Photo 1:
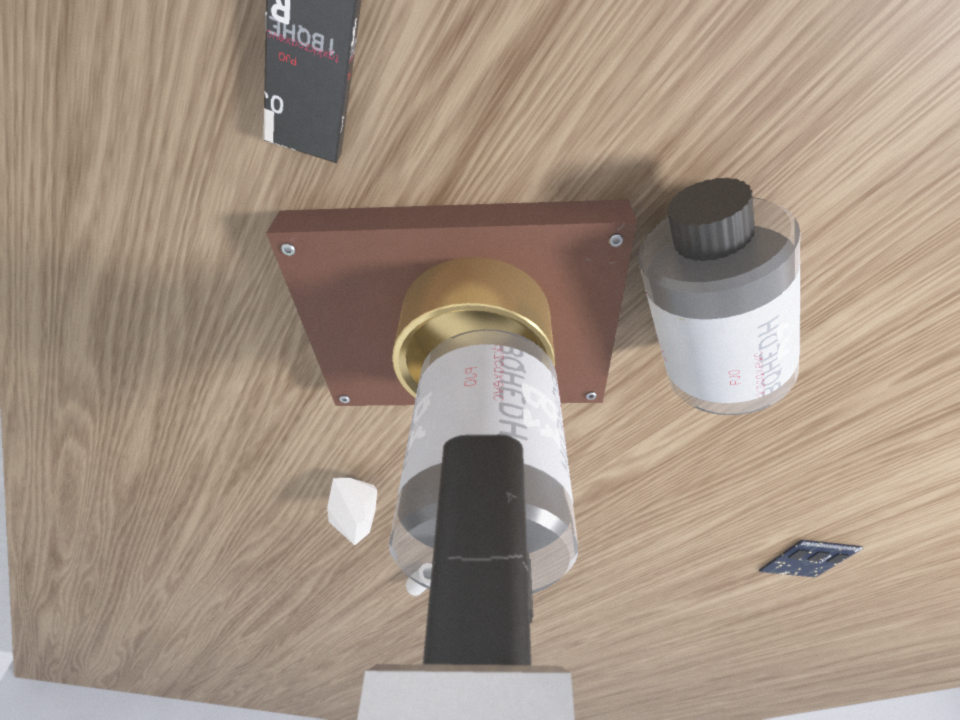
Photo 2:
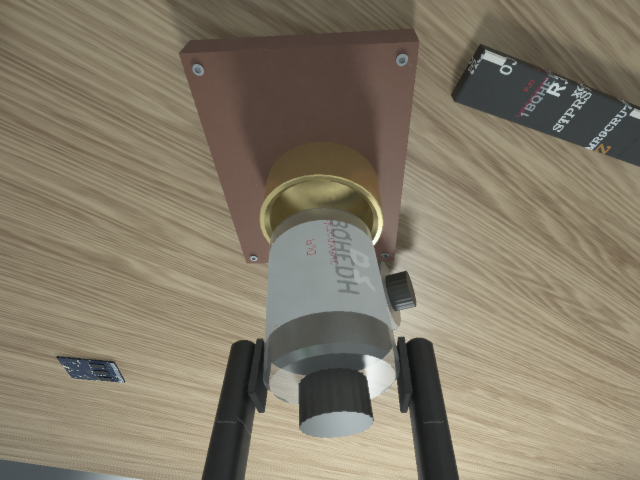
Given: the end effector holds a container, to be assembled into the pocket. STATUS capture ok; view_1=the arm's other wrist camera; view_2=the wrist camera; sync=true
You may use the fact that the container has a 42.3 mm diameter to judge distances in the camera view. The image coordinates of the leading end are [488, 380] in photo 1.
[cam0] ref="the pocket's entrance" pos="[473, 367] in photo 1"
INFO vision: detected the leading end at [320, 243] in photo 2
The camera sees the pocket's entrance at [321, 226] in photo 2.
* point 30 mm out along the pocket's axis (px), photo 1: [469, 445]
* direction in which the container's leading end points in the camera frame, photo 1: [0.03, -0.65, 0.76]
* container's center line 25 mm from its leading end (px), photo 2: [325, 291]
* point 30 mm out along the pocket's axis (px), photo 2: [318, 283]
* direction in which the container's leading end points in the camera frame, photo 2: [-0.07, -0.71, 0.70]
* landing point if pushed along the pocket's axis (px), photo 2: [321, 234]
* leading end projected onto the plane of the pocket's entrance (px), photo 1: [488, 367]
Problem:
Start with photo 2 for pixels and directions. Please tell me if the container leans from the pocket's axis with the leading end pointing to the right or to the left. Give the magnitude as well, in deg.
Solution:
6° left
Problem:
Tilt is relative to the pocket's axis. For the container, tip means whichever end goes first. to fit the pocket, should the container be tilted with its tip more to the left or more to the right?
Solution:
right
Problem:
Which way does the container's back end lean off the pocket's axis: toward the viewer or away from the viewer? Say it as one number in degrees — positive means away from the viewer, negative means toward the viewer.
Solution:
-1
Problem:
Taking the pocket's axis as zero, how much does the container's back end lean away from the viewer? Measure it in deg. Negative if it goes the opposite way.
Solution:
-1
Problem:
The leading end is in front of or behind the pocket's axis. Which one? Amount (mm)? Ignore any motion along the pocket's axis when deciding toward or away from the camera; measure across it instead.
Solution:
4.8 mm behind
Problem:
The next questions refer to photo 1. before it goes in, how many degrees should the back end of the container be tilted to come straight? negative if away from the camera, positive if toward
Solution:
-6°
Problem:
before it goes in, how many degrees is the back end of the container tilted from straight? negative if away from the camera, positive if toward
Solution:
+6°
